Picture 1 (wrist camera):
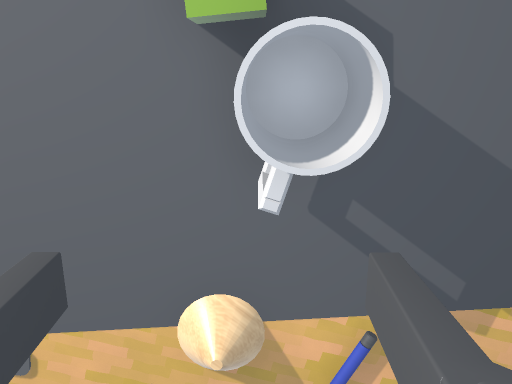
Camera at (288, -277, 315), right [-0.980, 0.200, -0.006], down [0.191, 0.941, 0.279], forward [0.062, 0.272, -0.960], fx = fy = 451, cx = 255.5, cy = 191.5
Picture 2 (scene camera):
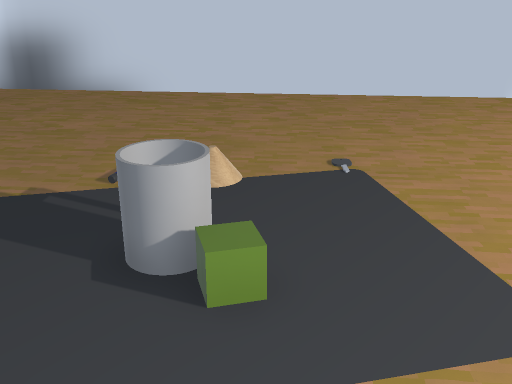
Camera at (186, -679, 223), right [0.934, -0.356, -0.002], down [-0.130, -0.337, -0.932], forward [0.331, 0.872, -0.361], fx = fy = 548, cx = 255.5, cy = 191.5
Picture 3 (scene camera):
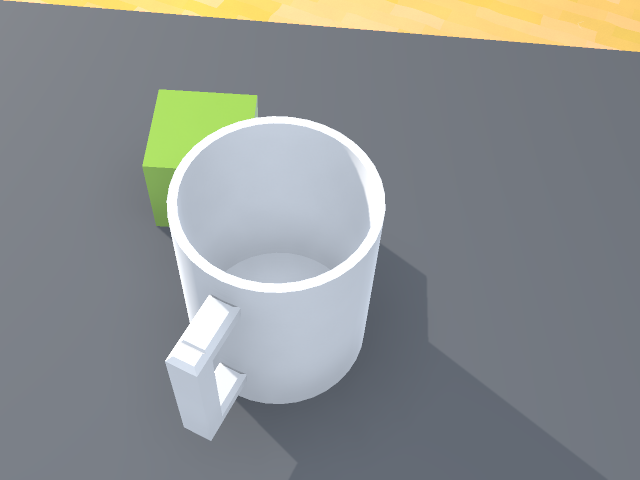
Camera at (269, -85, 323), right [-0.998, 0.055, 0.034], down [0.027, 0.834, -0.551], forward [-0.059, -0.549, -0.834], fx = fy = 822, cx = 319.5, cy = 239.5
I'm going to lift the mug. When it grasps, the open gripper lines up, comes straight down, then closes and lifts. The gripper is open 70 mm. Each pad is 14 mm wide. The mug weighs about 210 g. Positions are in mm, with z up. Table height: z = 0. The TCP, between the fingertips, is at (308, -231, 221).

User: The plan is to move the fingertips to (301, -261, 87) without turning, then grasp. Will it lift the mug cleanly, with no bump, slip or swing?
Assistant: Yes.

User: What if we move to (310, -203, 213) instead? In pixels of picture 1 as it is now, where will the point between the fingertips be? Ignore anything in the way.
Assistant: (232, 362)

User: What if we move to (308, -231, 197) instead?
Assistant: (224, 242)
